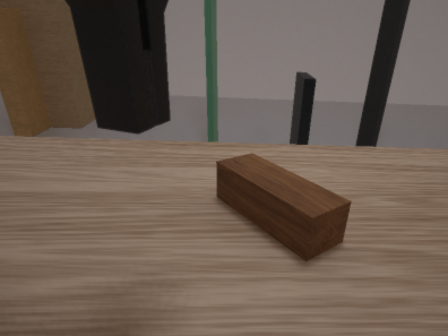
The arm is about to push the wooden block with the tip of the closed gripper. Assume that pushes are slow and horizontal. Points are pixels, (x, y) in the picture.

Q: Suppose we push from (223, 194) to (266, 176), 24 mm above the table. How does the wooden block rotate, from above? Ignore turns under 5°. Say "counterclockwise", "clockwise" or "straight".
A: clockwise
